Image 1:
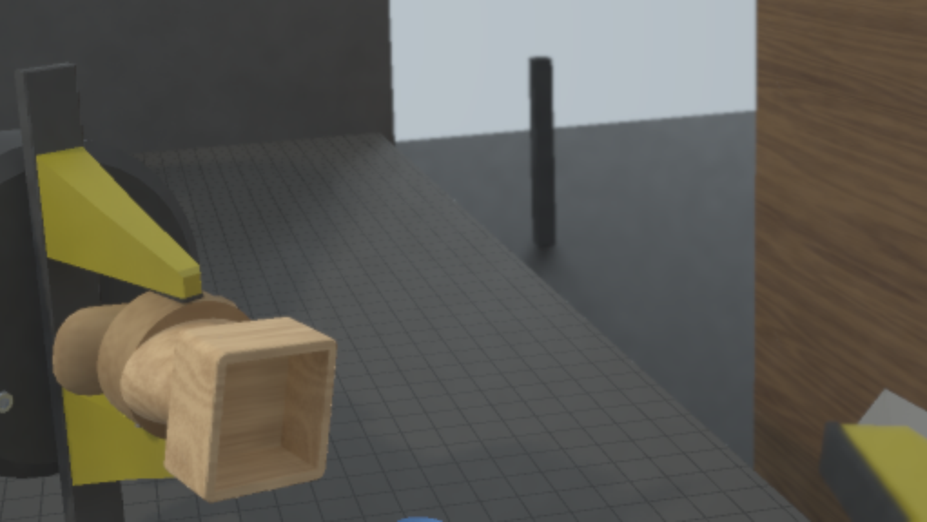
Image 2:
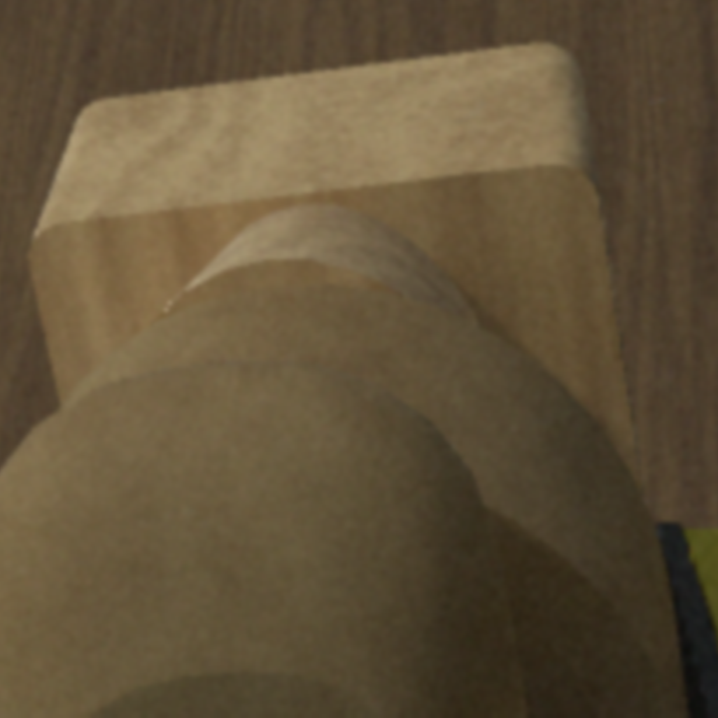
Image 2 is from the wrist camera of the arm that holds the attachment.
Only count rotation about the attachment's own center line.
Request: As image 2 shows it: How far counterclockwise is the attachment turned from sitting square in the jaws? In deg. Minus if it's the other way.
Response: 10
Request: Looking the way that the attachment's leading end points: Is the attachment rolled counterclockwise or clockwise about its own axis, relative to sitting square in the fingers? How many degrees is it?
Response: Counterclockwise, 10°
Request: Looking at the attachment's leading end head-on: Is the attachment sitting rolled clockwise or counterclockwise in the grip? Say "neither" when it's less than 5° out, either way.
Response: Clockwise
